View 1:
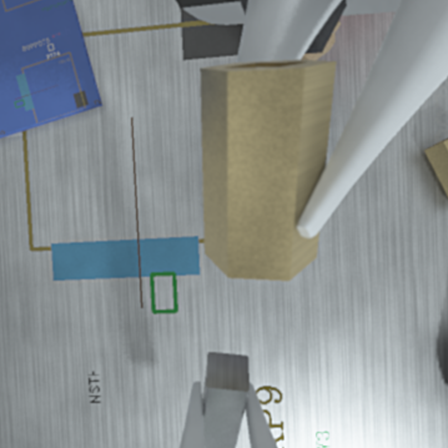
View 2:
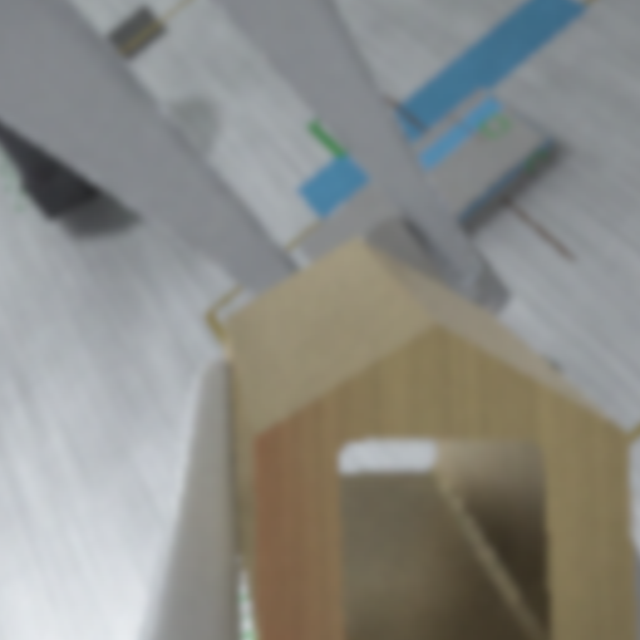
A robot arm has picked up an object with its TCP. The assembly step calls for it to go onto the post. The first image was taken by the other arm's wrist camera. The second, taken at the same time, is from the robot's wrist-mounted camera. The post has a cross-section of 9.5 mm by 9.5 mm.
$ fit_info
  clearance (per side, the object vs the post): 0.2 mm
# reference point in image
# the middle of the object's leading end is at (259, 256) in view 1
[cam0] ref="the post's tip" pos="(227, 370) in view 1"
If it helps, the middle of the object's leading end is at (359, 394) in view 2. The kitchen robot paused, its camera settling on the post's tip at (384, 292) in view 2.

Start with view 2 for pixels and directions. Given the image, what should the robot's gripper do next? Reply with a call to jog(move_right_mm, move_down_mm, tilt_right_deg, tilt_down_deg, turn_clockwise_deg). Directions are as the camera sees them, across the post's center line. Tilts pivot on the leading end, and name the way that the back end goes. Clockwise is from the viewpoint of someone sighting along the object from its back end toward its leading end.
jog(-0.9, -6.5, -13, -9, -35)
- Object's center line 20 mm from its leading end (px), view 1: (262, 152)
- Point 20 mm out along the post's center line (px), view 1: (237, 311)
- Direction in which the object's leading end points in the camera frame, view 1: [0.06, 0.90, 0.43]
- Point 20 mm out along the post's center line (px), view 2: (358, 293)
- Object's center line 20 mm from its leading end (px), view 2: (402, 472)
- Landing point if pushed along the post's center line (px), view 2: (397, 374)
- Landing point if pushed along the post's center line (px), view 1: (241, 350)
